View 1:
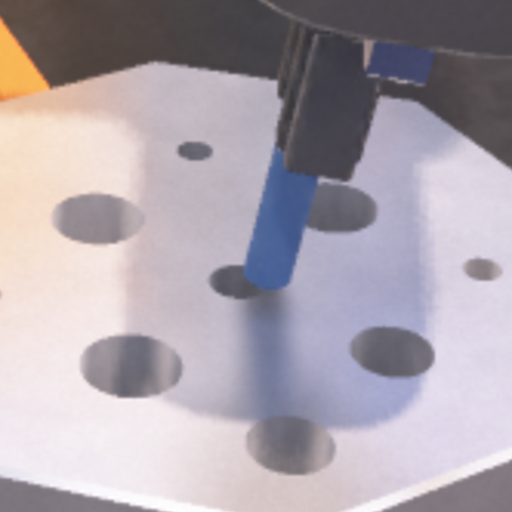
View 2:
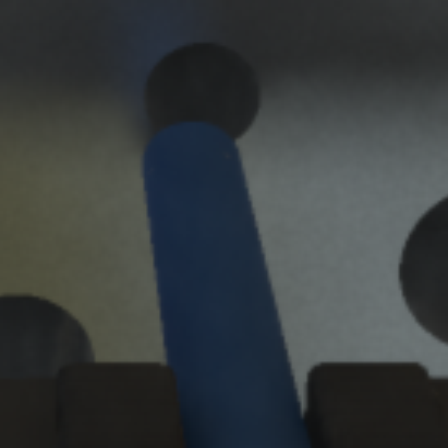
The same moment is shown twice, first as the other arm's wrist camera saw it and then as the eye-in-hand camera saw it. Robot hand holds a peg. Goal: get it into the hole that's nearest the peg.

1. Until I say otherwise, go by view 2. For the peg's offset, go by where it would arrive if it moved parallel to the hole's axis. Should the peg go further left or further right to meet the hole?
right
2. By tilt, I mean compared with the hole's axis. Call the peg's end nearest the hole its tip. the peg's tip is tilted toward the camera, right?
yes
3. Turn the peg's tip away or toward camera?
away
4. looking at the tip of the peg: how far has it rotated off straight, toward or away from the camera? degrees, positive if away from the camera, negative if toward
-6.7°
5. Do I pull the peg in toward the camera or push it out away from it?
Pull it in toward the camera, 4.8 mm.
